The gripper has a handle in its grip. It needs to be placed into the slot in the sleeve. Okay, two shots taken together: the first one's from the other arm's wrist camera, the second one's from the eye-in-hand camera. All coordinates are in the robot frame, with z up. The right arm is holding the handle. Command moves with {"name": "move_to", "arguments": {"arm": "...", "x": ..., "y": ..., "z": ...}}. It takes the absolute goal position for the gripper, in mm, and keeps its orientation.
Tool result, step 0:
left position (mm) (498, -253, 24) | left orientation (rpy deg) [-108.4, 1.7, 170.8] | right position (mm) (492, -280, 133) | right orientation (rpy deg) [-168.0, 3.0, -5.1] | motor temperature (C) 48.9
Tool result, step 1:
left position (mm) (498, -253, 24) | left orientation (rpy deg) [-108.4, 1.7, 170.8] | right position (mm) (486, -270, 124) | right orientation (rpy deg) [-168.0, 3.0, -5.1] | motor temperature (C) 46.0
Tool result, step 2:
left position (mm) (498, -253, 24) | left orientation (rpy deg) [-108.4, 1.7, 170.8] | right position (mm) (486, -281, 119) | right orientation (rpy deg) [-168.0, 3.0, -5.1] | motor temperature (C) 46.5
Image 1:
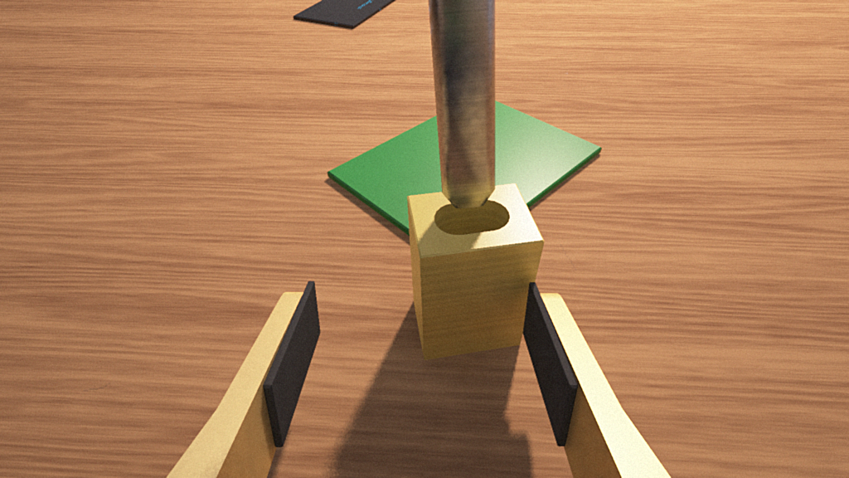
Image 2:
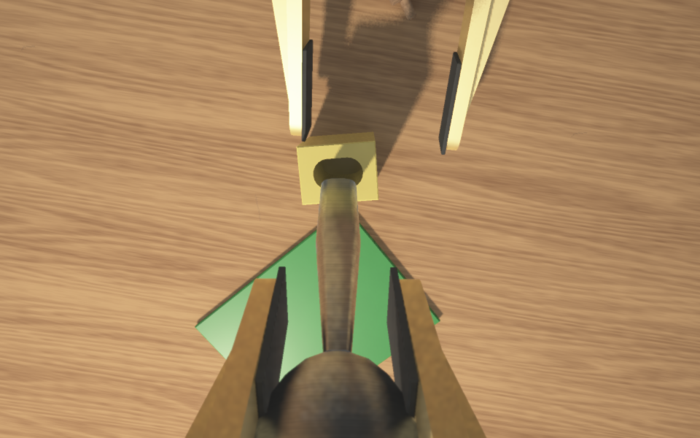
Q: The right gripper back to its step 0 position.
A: {"name": "move_to", "arguments": {"arm": "right", "x": 492, "y": -280, "z": 133}}
